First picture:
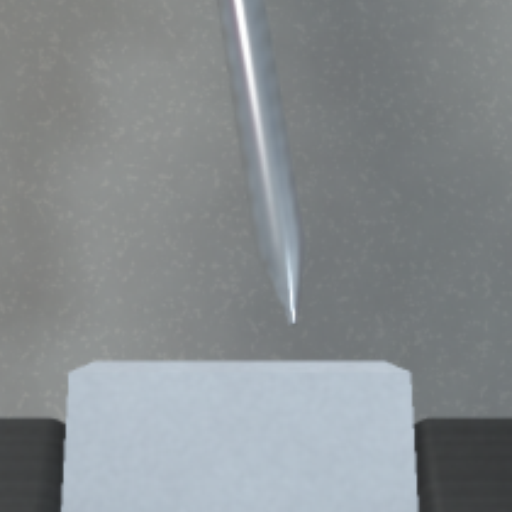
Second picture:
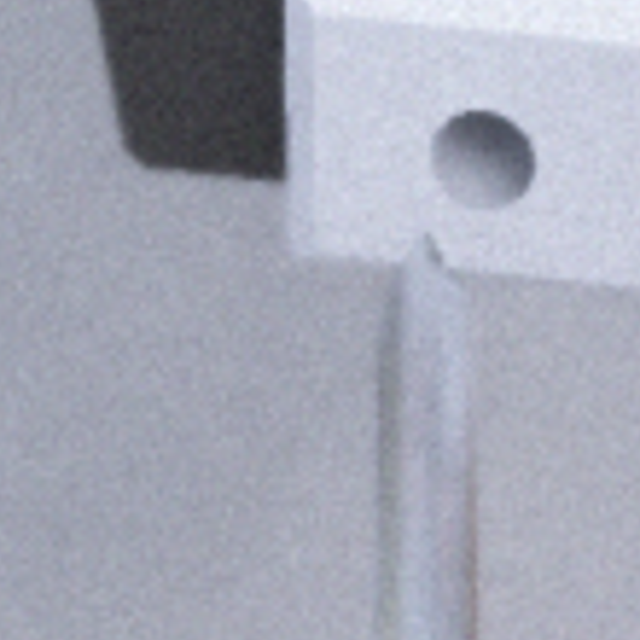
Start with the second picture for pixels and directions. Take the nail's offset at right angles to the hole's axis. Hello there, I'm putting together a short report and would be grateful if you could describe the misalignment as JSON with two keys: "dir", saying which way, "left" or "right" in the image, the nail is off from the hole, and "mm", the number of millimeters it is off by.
{"dir": "left", "mm": 2.2}
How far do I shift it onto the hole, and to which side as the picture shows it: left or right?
2.2 mm to the right
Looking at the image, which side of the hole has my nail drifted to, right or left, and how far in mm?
Left, 2.2 mm
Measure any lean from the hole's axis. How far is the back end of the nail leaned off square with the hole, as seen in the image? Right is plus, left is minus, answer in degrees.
7.2°
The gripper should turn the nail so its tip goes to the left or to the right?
So the tip goes to the right.
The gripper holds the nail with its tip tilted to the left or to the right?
The tip is tilted to the left.
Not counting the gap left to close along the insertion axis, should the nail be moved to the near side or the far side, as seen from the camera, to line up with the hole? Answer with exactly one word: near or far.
near
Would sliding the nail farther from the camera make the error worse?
Yes
